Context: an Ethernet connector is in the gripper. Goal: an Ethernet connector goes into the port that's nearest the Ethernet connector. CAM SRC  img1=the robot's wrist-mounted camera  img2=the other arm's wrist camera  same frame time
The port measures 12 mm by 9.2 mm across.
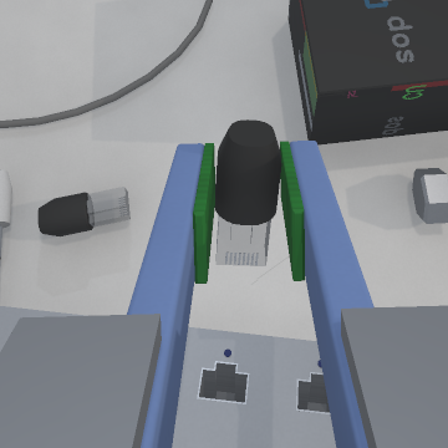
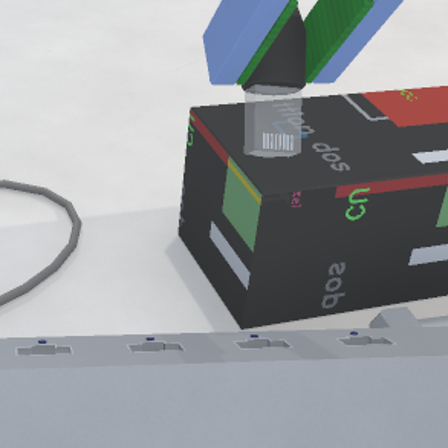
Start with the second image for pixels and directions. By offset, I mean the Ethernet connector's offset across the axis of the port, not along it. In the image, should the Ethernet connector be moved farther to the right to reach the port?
No
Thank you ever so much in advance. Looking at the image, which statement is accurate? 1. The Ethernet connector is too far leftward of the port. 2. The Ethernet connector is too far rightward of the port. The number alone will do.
2
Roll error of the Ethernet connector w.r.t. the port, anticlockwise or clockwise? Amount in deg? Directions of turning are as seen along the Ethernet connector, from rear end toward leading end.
7° anticlockwise
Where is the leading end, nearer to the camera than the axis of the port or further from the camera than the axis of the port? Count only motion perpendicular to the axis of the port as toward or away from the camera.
Further
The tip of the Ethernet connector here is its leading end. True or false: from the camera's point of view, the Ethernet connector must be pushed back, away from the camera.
False
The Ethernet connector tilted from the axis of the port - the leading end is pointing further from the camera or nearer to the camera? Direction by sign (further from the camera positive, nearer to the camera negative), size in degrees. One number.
-11
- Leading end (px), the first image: [240, 255]
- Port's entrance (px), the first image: [223, 385]
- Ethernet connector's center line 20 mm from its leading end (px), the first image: [247, 186]
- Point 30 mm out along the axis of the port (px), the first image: [223, 320]
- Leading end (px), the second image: [272, 153]
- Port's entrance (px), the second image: [262, 344]
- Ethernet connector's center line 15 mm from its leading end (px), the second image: [273, 88]
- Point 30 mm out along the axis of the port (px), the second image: [266, 216]
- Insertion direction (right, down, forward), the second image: [-0.01, 0.97, 0.23]
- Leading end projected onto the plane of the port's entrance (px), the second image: [266, 337]
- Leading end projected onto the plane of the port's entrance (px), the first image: [238, 357]
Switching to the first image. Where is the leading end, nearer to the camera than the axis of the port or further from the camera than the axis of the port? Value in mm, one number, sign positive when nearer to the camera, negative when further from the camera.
-7.5
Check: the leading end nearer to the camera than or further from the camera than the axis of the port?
Further
